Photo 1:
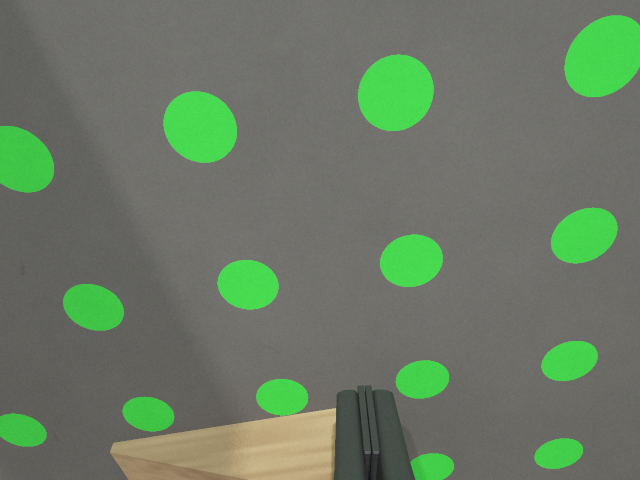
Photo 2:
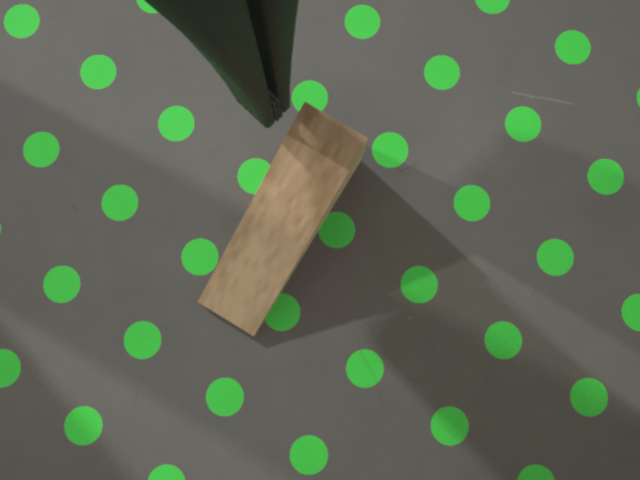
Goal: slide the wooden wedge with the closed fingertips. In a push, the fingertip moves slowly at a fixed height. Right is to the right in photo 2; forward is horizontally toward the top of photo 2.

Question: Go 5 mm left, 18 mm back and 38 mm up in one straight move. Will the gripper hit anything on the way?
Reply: No
